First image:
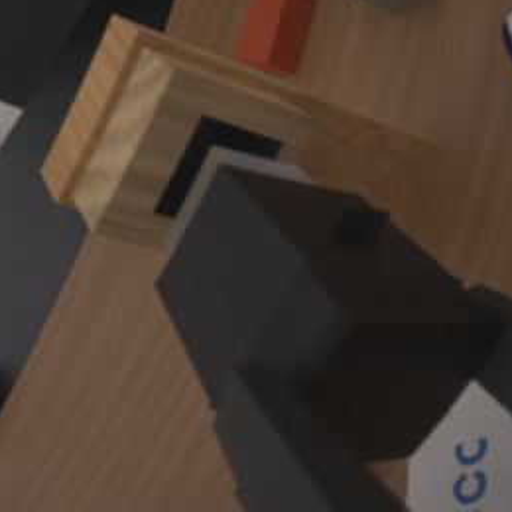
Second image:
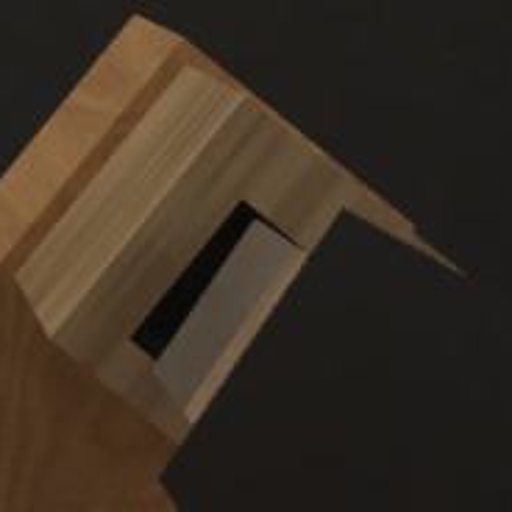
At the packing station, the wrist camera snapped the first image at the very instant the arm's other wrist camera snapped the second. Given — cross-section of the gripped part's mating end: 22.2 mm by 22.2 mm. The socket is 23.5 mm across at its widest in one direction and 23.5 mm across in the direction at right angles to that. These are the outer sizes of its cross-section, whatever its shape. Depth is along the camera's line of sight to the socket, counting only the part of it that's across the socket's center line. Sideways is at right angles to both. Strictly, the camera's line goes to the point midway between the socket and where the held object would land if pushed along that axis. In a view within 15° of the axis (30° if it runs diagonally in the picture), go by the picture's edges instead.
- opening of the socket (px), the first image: [220, 177]
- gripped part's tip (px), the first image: [230, 202]
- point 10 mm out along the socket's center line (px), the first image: [241, 197]
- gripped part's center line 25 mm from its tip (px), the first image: [284, 268]
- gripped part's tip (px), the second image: [277, 347]
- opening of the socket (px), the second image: [256, 327]
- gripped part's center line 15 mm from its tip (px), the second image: [352, 416]
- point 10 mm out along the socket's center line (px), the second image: [300, 370]
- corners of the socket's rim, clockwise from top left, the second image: [242, 198], [384, 315], [270, 456], [128, 338]
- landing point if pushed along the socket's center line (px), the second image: [243, 314]
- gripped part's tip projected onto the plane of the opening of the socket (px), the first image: [215, 186]
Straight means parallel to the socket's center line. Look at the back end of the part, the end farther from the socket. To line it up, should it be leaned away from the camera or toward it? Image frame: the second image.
Away
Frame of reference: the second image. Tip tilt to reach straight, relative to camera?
3° toward the camera.
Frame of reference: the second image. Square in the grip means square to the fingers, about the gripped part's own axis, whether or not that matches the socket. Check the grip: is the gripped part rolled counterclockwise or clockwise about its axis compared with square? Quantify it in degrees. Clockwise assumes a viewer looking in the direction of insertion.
18° clockwise
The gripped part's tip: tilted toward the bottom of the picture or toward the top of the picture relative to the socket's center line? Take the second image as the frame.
down
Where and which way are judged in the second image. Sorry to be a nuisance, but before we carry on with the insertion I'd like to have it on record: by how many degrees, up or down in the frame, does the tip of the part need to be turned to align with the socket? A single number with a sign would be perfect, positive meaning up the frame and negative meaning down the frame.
+2°
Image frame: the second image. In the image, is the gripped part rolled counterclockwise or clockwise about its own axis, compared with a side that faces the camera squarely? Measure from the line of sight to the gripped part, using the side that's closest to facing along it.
counterclockwise
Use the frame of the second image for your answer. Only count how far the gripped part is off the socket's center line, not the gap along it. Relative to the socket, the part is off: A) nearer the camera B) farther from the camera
A
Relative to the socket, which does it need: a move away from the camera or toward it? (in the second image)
away
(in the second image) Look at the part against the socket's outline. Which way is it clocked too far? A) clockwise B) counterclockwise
B
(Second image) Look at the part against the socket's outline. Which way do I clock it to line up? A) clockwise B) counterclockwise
A
